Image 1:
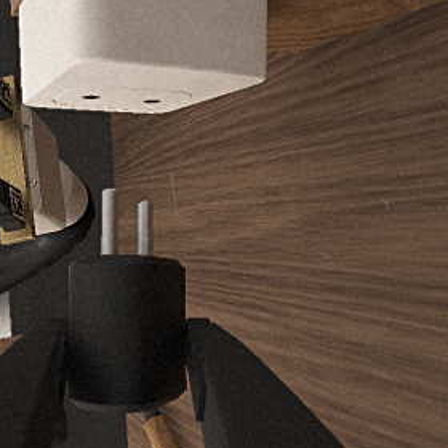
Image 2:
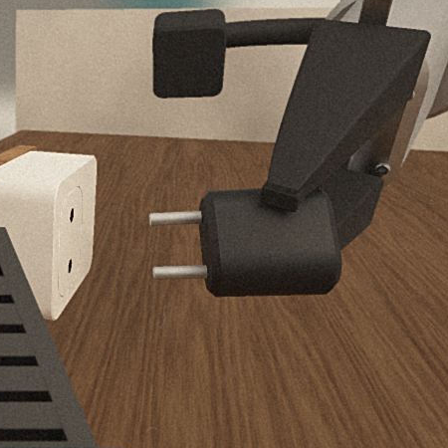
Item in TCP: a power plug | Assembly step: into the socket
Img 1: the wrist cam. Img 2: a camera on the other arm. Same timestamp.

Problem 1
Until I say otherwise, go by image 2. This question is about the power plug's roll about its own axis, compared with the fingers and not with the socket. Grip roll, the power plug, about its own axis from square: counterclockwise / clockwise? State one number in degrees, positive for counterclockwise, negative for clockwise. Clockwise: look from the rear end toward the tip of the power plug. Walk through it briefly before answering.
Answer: Across its tip, its midline runs from (149, 214) to (153, 279)
Square in the fingers, that would run from (148, 223) to (153, 270)
So it's rolled about 31° counterclockwise
Final answer: 31
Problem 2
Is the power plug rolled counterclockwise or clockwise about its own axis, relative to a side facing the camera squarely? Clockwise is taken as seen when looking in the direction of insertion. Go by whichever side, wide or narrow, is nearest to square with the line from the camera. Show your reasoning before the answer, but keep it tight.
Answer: Across its tip, its midline runs from (149, 214) to (153, 279)
Square to the camera, that would run from (149, 212) to (153, 280)
So it's rolled about 15° clockwise
Final answer: Clockwise
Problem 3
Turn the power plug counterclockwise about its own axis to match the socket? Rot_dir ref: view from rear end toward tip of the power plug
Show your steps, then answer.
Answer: Across its tip, its midline runs from (149, 214) to (153, 279)
Matched to the socket, that would run from (150, 213) to (152, 277)
So it's rolled about 34° clockwise
Final answer: Yes
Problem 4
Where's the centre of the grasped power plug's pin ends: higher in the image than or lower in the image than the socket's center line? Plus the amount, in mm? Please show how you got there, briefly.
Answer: Tip at (151, 246), socket at (70, 241)
Gap along the axis ≈ 27.4 mm
Pushed straight in, it lands at (74, 236)
Its miss has a component of 5.2 px up in the image
Scale that way ≈ 2.8 px/mm
Offset = 5.2 / 2.8 = 1.9 mm
Final answer: Higher, 1.9 mm
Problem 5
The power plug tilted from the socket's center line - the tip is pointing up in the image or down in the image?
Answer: Down
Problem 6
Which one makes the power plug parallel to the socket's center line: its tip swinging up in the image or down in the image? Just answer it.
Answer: Up
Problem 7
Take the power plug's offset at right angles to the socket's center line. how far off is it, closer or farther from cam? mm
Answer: farther, 3.9 mm
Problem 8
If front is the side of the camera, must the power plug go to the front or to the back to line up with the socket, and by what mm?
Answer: To the front, 3.9 mm.
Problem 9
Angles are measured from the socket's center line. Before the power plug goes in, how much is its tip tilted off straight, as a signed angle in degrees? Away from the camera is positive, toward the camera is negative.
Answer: -9°
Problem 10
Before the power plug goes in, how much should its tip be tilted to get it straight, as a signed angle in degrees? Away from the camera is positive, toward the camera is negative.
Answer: +9°
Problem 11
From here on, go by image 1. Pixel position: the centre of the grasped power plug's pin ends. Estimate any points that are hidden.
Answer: (129, 196)
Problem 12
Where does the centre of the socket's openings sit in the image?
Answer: (122, 99)
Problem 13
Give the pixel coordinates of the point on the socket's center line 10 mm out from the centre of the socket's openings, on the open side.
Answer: (123, 135)
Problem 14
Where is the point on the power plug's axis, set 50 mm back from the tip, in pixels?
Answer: (129, 379)
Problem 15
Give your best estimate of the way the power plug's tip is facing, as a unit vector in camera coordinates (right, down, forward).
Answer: [0.00, -0.99, 0.12]
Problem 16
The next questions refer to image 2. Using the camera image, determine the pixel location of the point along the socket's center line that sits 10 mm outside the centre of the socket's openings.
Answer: (98, 244)
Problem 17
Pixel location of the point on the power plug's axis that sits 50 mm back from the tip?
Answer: (307, 240)
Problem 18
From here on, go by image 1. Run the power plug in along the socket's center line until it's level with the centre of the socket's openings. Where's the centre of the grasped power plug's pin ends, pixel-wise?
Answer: (127, 96)
